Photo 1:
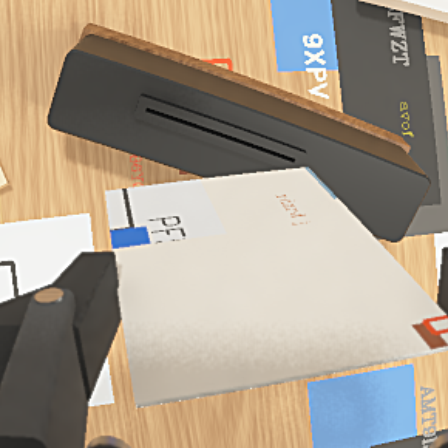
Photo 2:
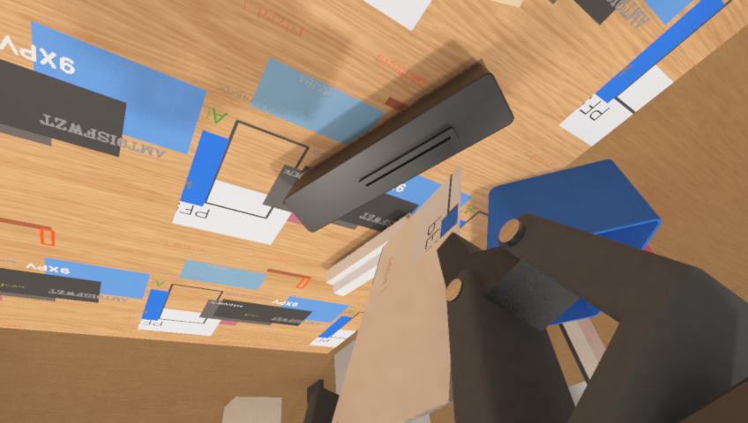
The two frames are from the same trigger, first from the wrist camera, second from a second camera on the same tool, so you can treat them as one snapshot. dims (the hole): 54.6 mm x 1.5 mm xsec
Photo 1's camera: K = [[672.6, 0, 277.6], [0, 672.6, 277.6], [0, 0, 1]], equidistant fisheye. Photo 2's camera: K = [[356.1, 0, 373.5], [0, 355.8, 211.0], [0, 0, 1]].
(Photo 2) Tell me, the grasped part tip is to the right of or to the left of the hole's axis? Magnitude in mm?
7.4 mm right

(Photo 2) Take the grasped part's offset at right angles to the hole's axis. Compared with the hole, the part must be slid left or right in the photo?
Left

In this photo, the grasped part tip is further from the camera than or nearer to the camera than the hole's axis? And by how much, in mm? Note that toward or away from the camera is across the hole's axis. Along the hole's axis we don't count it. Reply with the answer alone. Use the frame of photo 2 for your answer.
1.5 mm nearer

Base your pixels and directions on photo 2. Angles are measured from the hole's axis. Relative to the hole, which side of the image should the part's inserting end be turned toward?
Left

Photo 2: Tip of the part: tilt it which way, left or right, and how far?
5° to the left

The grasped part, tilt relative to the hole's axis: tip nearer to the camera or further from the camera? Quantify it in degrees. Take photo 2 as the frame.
8 degrees nearer

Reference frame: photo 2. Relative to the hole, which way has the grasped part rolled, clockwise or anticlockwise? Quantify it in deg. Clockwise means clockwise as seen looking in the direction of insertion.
23 degrees anticlockwise

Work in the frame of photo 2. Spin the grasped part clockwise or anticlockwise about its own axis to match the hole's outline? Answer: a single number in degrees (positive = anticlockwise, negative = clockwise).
-23
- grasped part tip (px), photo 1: [208, 179]
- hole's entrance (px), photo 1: [221, 135]
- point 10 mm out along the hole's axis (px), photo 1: [222, 143]
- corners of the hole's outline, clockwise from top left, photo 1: [148, 108], [293, 158], [291, 162], [147, 112]
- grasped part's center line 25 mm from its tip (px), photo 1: [228, 216]
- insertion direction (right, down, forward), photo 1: [-0.11, -0.48, 0.87]
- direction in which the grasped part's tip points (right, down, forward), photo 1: [-0.27, -0.47, 0.84]
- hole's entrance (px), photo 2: [406, 162]
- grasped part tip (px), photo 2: [418, 211]
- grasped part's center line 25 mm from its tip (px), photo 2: [409, 252]
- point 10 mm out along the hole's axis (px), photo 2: [405, 169]
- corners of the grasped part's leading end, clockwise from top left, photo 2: [457, 167], [459, 168], [385, 246], [384, 245]
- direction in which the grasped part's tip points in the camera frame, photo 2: [0.21, -0.59, 0.78]
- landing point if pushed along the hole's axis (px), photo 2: [419, 161]
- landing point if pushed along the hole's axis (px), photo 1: [205, 120]
